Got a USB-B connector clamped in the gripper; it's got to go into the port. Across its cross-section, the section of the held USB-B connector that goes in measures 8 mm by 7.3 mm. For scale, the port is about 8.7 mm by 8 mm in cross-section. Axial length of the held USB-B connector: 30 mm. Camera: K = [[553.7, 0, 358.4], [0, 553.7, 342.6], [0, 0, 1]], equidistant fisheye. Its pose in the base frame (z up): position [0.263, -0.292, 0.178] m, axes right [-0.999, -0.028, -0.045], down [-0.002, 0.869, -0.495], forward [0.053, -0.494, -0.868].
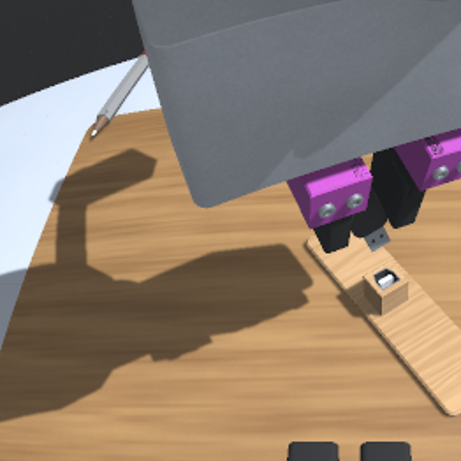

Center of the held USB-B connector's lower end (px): [377, 240]
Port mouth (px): [385, 278]
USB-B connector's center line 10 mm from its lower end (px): [369, 225]
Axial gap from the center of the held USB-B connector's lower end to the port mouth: 29 mm
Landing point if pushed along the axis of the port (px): [378, 285]
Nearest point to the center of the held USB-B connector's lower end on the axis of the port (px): [385, 232]
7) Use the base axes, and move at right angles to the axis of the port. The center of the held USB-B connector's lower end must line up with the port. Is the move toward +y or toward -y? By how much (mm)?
-y, 4 mm
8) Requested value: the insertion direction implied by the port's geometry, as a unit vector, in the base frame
[0.00, 0.00, -1.00]
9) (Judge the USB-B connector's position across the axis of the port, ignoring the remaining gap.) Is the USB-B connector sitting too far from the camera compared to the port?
No
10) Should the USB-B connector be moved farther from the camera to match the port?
Yes
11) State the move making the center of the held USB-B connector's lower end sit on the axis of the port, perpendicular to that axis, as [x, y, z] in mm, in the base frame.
[-2.8, -3.8, 0.0]
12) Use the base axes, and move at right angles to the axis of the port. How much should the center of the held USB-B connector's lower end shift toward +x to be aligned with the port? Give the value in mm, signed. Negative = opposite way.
-3
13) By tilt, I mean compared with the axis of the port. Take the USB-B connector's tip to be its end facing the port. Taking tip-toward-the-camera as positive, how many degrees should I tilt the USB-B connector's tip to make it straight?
5 degrees
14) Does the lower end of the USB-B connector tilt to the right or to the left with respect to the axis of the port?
Right
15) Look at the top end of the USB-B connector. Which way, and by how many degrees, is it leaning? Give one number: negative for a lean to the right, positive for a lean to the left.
+16°
